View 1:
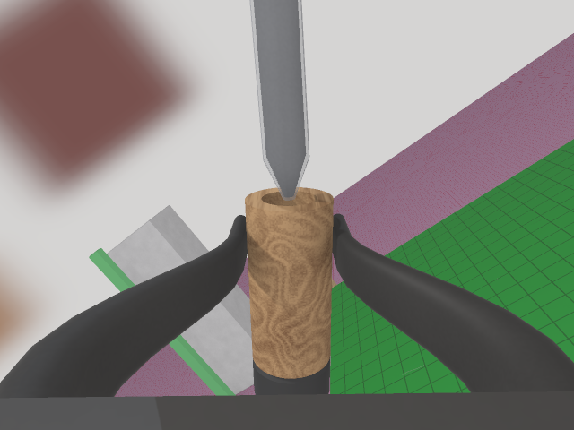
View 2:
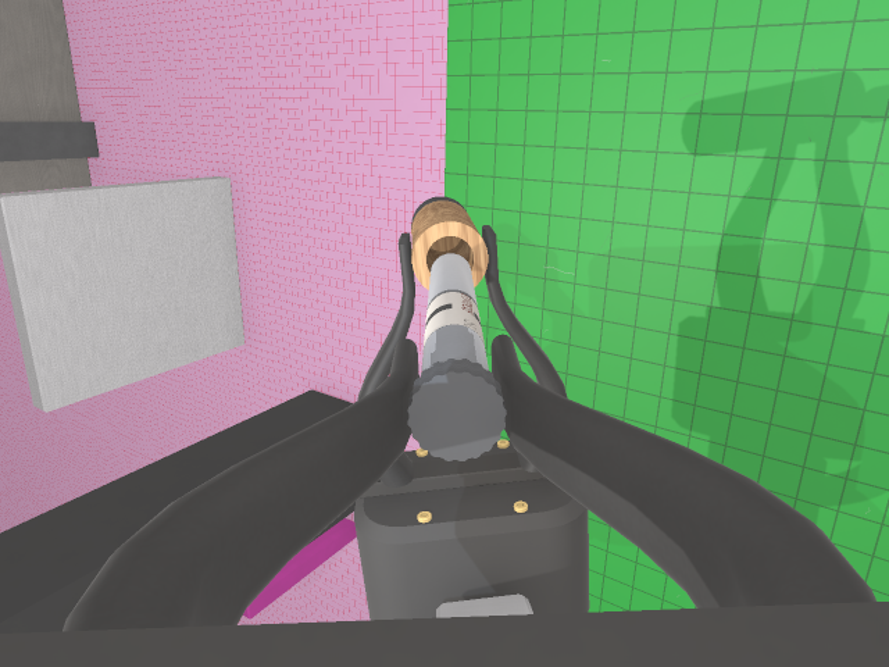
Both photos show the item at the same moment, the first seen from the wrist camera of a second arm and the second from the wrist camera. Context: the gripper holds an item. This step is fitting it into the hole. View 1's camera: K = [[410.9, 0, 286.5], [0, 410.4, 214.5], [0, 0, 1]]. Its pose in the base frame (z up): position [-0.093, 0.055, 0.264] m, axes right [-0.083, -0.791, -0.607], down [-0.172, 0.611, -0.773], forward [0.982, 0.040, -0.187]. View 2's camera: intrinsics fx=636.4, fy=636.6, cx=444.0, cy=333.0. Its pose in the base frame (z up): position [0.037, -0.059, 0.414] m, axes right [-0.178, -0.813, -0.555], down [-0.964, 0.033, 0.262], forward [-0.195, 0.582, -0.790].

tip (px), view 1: [289, 199]
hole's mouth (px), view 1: [289, 197]
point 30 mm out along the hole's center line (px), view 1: [287, 83]
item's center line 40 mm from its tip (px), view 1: [278, 40]
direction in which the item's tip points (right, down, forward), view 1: [0.07, 0.95, 0.29]
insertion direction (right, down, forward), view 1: [0.02, 0.95, 0.31]
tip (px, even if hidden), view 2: [450, 265]
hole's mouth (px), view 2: [450, 259]
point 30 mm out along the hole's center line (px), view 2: [456, 283]
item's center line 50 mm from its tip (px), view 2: [452, 309]
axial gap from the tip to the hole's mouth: 0.2 mm
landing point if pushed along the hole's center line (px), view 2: [450, 265]
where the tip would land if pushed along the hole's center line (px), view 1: [289, 199]
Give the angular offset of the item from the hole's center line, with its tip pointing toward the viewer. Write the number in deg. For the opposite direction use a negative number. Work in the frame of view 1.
1
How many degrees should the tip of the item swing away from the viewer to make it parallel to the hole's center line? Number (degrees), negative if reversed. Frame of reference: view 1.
1
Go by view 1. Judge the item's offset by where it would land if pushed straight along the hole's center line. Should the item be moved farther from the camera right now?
Yes
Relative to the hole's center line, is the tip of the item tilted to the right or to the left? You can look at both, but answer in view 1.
right
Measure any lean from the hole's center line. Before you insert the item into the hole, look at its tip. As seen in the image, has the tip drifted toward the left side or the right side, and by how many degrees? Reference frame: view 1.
The right side, 3 degrees
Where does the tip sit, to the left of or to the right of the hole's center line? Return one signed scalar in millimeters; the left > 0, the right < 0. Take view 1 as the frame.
0.0
